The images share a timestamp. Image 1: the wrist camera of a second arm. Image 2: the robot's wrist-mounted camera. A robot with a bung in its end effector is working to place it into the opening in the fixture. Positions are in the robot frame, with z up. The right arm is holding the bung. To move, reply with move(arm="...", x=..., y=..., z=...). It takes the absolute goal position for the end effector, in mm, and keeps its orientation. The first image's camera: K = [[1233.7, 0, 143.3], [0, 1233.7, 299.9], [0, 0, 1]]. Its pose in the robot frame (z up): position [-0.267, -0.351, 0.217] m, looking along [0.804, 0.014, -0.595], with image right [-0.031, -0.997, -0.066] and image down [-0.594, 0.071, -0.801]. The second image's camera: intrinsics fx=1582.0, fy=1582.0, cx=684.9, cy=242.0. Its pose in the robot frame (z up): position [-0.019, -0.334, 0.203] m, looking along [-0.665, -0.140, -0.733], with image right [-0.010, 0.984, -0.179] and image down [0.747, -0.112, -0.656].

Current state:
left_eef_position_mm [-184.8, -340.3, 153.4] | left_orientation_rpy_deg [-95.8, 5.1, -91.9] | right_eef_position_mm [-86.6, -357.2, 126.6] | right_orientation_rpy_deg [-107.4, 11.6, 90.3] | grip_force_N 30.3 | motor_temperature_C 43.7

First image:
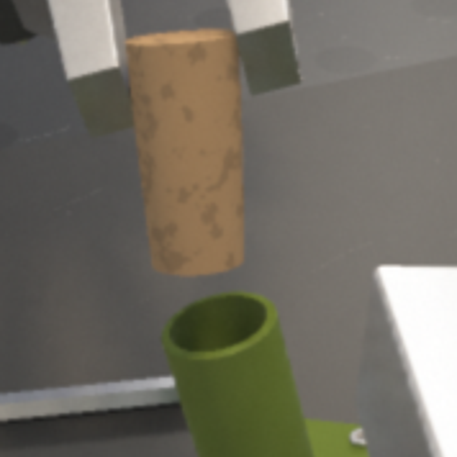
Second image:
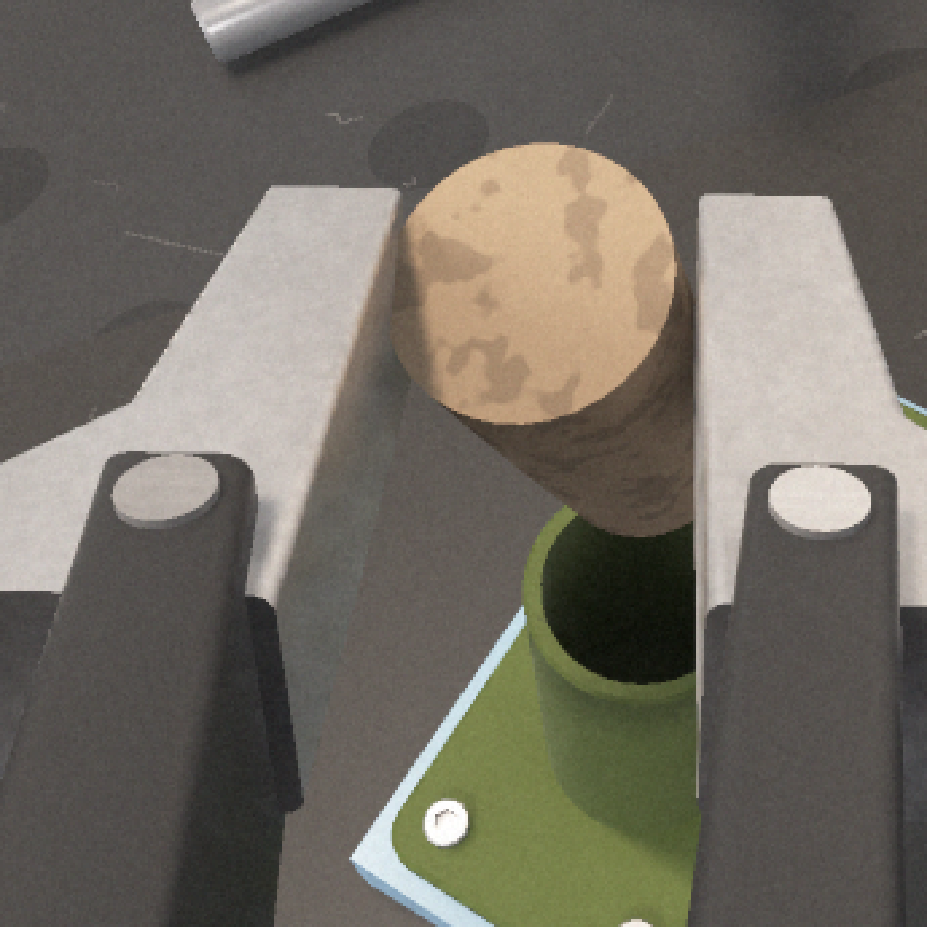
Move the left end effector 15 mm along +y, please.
move(arm="left", x=-184.8, y=-325.3, z=153.4)
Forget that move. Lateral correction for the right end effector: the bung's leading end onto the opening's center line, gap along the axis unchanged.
move(arm="right", x=-80.9, y=-357.2, z=125.9)
